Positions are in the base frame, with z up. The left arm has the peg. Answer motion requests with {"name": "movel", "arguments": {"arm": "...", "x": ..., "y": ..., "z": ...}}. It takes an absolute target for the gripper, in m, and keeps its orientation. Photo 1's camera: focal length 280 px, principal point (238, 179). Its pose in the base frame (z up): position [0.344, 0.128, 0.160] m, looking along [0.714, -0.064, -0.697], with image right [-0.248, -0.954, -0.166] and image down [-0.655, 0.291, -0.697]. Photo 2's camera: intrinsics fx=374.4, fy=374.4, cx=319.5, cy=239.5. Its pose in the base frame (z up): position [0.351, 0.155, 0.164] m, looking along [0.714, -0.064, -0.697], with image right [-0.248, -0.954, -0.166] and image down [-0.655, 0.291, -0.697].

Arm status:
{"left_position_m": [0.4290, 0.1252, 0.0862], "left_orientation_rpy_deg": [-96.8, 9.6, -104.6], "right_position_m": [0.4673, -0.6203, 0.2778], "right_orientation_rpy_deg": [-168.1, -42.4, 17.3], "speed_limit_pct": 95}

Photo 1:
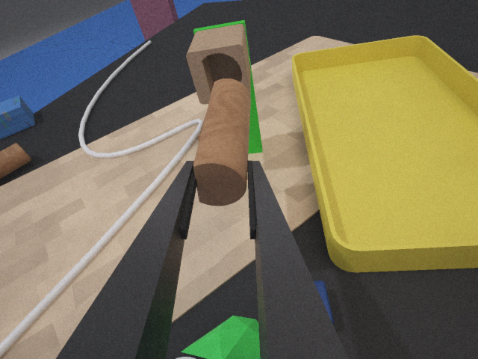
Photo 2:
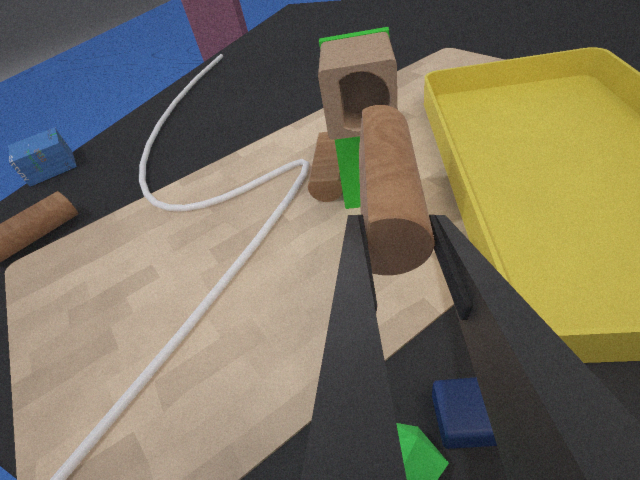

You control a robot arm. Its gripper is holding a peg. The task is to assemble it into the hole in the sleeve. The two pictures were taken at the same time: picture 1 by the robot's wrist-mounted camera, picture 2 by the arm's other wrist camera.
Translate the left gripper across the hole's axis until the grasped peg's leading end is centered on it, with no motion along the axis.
{"name": "movel", "arguments": {"arm": "left", "x": 0.4307, "y": 0.1308, "z": 0.0892}}
